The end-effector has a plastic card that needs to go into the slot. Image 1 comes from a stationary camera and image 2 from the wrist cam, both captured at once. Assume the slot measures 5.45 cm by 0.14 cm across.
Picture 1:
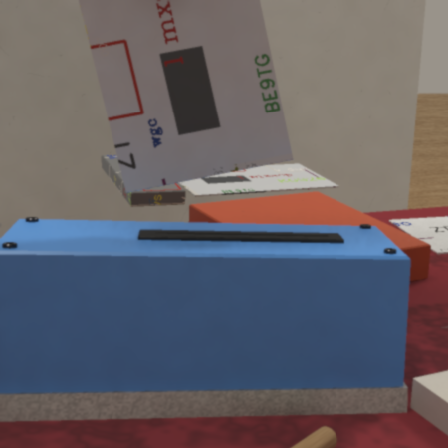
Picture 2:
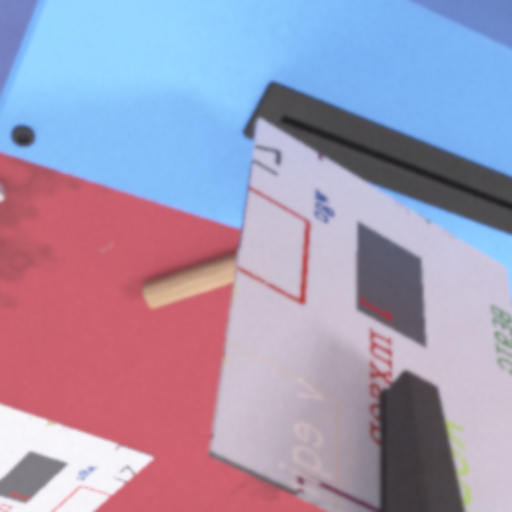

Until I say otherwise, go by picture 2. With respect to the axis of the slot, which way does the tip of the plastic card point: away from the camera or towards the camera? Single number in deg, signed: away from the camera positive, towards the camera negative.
10

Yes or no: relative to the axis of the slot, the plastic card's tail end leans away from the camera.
no

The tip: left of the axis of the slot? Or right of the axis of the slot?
left

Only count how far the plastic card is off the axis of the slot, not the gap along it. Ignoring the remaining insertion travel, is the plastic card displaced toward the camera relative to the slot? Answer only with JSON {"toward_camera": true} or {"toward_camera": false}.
{"toward_camera": true}

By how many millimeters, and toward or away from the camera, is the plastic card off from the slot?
9.7 mm toward the camera.

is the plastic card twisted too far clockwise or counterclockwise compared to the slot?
clockwise

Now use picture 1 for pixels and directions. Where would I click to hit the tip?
[210, 176]

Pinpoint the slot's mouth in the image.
[242, 234]

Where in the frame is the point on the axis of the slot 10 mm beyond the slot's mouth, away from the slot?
[243, 203]

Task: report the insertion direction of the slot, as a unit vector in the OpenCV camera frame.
[-0.06, 0.98, 0.17]

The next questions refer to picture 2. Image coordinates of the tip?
[388, 197]

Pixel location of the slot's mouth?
[406, 168]

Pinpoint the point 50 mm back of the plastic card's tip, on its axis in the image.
[392, 368]

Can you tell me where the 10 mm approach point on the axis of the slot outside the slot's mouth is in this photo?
[418, 198]

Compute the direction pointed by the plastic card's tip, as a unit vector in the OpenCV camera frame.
[-0.05, -0.67, 0.74]

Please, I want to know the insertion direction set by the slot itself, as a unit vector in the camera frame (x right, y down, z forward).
[-0.25, -0.73, 0.63]

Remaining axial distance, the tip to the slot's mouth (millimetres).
18.4 mm

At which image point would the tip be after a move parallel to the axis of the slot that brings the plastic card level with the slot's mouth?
[366, 139]

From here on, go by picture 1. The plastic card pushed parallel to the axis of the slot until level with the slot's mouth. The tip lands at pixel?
[209, 232]

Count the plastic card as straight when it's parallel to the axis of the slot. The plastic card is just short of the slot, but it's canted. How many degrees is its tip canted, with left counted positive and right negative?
-14°

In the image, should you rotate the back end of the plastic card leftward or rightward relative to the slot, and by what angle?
Rightward, 14°
